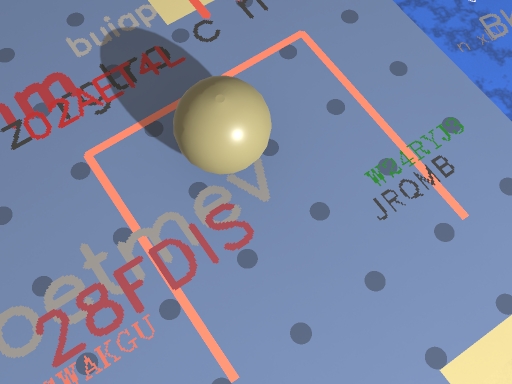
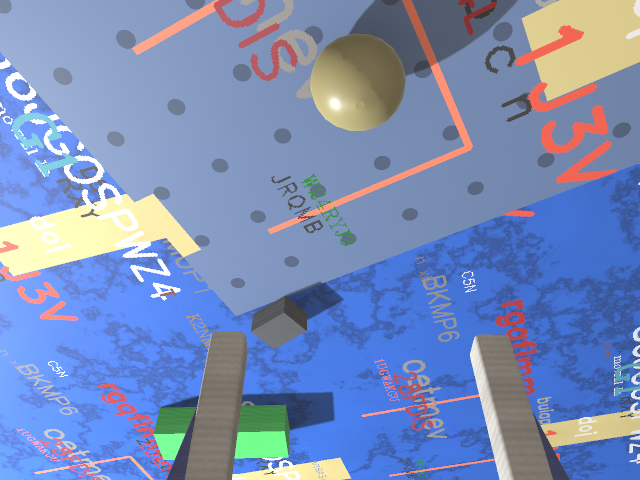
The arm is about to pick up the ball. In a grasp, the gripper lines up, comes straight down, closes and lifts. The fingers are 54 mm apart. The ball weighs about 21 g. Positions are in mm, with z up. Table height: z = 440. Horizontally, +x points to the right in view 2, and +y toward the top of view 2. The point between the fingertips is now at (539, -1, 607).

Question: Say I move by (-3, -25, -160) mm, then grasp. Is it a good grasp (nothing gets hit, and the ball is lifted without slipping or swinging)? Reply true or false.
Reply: false

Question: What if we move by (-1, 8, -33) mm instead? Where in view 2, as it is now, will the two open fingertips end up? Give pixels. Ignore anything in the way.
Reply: (254, 229) and (450, 231)

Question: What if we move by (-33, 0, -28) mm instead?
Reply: (139, 265) and (334, 267)

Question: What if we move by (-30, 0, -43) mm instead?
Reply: (161, 230) and (344, 232)

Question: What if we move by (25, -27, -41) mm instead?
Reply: (342, 301) and (510, 303)
